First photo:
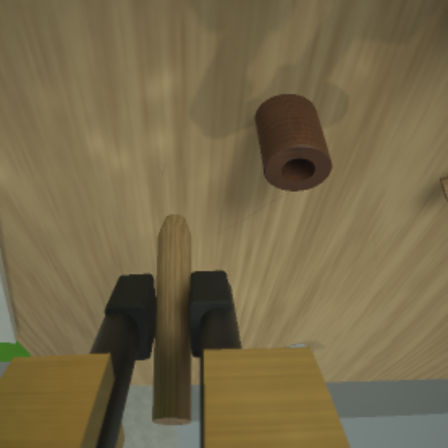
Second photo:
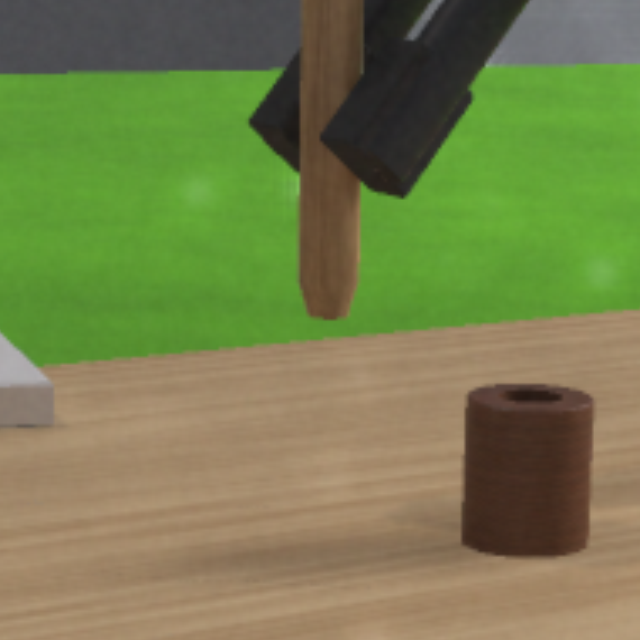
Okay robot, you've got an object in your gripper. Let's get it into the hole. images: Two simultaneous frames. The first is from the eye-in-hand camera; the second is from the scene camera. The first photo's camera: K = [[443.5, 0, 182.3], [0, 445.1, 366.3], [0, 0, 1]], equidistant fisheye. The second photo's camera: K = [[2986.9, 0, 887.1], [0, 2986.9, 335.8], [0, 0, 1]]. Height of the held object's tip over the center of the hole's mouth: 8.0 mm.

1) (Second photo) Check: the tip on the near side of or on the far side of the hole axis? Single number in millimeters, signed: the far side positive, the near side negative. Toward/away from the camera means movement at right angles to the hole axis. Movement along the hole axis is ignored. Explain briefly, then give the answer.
The second photo: tip at (327, 316), hole at (530, 396)
The first photo: tip at (175, 220), hole at (298, 170)
Let g be the gap along the axis, d the offset away from the second photo's camera, and s the offset to the right in the second photo
s ≈ -32.9 mm
In the second photo it looks 12.0 mm out along the axis: 0.98 g + 0.21 d + 0.01 s = 12.0
In the first photo it looks 7.3 mm out along the axis: 0.75 g - 0.54 d - 0.39 s = 7.3
Solving: g = 8.0 mm, d = 21.4 mm
Final answer: +21.4
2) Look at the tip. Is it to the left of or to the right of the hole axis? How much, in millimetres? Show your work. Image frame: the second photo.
Tip at (327, 316), hole at (530, 396)
Gap along the axis ≈ 8.0 mm
Pushed straight in, it lands at (326, 363)
Its miss has a component of 204.9 px left
Scale that way ≈ 6.23 px/mm
Offset = 204.9 / 6.23 = 32.9 mm
Final answer: Left, 32.9 mm
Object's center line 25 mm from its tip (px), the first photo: (173, 293)
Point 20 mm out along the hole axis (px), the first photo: (309, 224)
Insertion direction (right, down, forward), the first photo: [-0.01, -0.95, 0.30]
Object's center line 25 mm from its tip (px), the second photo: (330, 165)
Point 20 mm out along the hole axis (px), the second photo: (535, 273)
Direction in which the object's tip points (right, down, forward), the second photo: [-0.05, 0.98, 0.17]
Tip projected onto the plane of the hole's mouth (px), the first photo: (175, 200)
